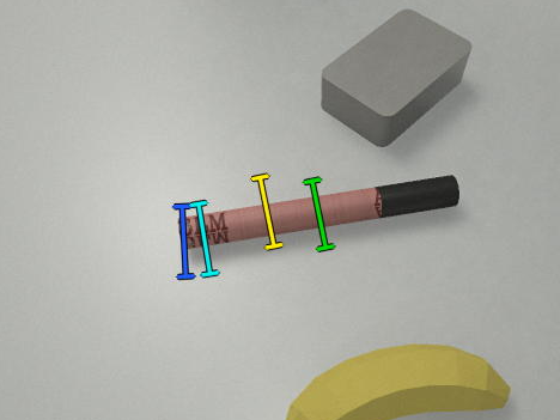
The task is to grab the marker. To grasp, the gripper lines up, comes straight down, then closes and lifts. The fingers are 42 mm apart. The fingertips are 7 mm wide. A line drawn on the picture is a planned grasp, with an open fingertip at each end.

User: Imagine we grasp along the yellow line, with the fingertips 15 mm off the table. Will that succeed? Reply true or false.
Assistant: false
